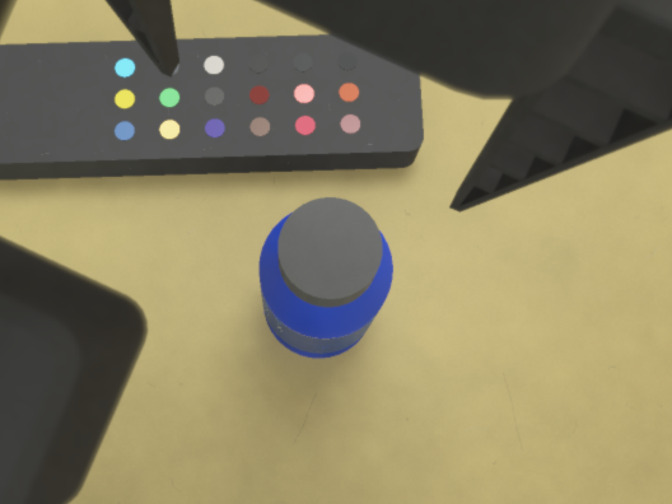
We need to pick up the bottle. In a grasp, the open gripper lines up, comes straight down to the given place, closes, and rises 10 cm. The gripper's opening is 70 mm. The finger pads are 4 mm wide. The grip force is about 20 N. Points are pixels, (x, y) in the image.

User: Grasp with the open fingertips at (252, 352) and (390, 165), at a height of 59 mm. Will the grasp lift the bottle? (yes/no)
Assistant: yes
